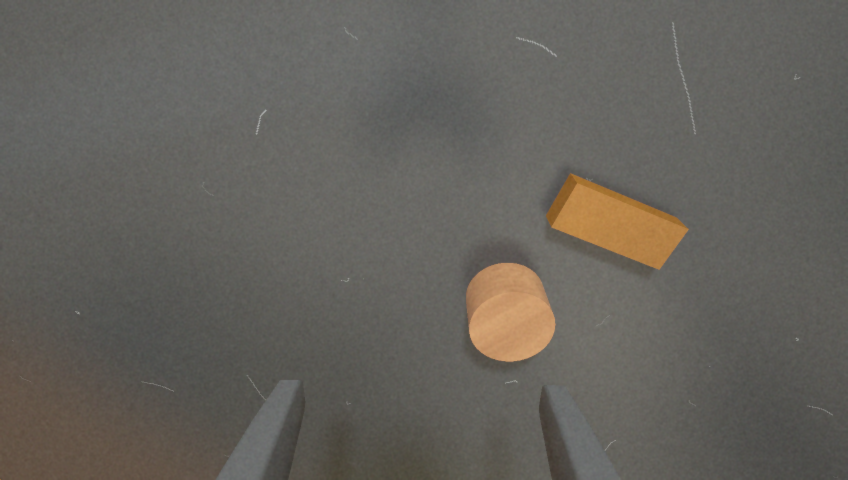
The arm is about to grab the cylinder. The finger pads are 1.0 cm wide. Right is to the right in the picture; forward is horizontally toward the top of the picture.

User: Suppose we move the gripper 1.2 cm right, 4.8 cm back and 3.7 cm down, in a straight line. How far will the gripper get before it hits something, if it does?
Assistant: All the way

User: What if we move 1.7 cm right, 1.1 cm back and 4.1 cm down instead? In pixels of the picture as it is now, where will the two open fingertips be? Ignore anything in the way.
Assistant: (382, 330) and (563, 334)

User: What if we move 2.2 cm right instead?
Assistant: (389, 393) and (625, 397)

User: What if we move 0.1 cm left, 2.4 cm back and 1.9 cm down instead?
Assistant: (321, 405) and (517, 409)

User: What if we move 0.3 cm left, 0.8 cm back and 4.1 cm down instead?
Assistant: (322, 322) and (504, 325)

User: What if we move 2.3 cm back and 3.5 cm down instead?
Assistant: (334, 368) and (514, 372)

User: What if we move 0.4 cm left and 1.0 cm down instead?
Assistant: (299, 365) and (520, 370)

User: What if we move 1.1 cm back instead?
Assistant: (308, 421) and (536, 426)
